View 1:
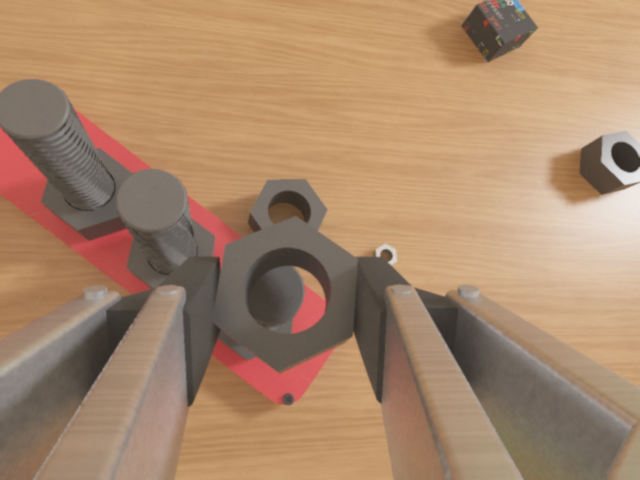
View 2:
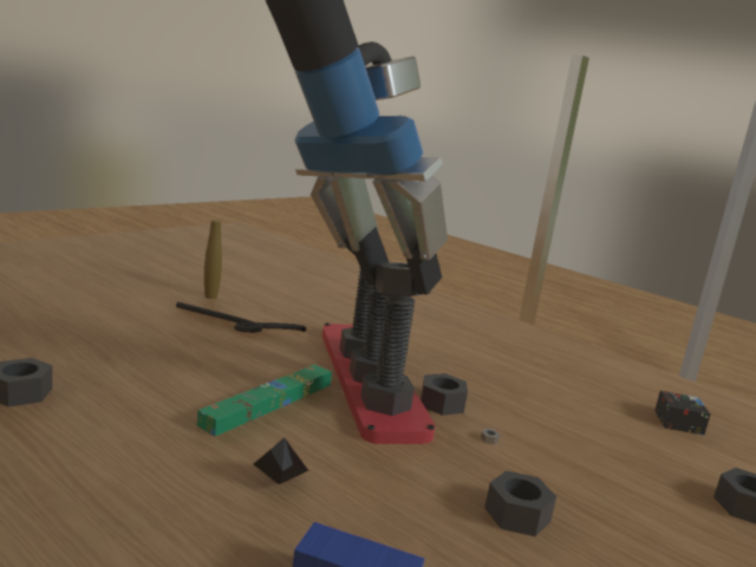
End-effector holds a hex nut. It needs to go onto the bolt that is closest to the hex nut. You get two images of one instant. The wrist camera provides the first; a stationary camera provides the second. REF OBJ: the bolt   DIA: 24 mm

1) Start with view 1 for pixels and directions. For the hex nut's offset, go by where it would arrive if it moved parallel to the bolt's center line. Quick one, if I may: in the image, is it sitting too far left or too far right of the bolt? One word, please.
right
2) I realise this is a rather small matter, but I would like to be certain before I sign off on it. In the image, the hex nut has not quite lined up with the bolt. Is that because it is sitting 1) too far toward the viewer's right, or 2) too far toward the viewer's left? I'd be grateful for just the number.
1
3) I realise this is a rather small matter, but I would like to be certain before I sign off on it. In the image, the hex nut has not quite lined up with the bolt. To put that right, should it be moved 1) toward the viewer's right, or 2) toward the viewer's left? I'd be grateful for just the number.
2
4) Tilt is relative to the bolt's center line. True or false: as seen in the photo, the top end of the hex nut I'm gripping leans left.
True
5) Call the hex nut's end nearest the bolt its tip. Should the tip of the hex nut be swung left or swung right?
It should be swung left.
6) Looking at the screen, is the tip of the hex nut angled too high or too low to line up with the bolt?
Too low
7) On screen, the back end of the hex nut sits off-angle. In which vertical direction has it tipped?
Up
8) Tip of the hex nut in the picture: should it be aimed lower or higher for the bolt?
higher
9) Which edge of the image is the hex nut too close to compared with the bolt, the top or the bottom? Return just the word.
bottom
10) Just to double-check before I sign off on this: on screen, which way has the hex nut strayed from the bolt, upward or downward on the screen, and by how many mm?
Downward, 5.1 mm
